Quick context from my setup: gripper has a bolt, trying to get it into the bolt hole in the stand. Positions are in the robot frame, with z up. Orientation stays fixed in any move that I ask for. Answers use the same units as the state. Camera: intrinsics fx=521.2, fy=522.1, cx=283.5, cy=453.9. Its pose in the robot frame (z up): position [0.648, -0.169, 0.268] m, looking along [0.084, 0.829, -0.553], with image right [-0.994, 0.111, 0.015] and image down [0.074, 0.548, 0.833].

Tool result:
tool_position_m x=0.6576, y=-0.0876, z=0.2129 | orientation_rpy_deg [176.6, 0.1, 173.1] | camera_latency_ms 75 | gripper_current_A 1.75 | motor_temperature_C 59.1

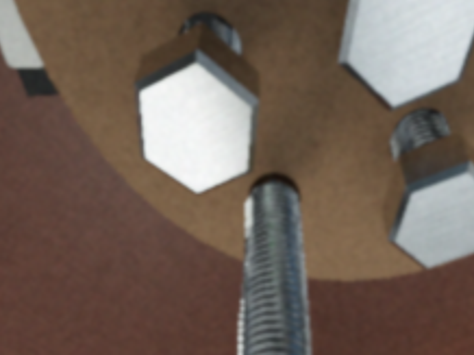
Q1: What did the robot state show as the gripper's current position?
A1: x=0.6576, y=-0.0876, z=0.2129
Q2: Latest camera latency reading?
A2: 75 ms
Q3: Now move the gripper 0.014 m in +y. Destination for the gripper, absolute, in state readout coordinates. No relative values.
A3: x=0.6576, y=-0.0736, z=0.2129
